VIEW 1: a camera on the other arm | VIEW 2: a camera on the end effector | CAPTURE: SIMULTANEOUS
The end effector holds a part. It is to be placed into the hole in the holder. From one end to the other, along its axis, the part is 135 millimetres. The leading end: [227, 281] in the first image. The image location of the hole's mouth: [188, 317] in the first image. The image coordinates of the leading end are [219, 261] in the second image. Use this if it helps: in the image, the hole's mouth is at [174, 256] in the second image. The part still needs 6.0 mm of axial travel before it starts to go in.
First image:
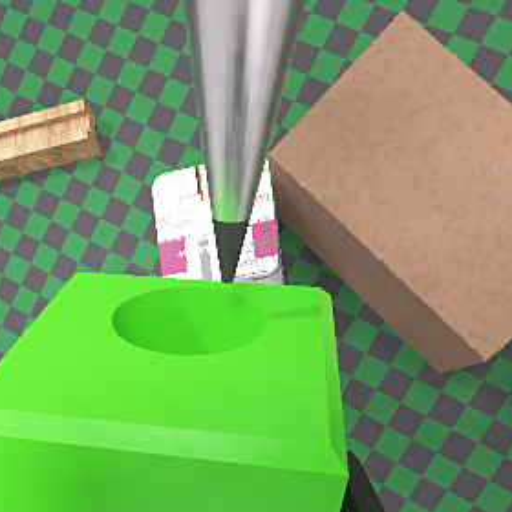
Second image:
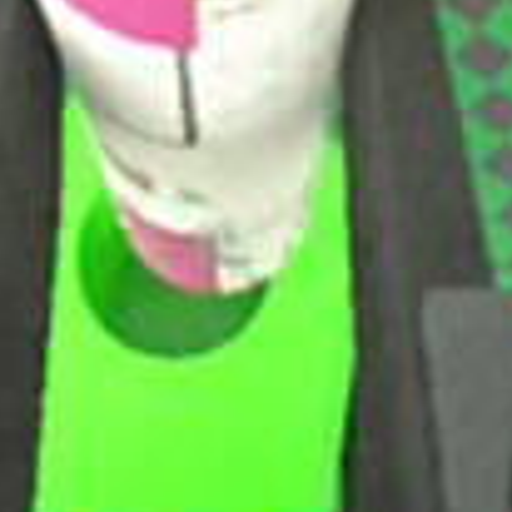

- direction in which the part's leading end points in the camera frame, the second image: [0.03, 0.41, 0.91]
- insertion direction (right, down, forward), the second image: [0.03, 0.41, 0.91]
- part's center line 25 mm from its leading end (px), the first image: [240, 54]
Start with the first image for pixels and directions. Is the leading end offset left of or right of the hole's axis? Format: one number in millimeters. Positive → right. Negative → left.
5.1
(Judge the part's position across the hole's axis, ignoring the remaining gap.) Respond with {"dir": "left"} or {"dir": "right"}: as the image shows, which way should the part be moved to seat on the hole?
{"dir": "left"}
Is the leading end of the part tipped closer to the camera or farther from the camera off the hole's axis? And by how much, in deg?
0°
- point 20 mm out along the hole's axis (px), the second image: [165, 220]
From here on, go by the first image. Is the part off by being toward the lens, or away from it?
Toward the lens, 1.2 mm.
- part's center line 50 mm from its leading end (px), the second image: [211, 146]
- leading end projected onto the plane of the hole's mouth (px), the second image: [220, 271]
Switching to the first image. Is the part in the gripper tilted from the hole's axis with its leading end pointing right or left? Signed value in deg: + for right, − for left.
0
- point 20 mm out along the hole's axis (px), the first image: [191, 164]
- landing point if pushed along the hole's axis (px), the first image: [224, 322]
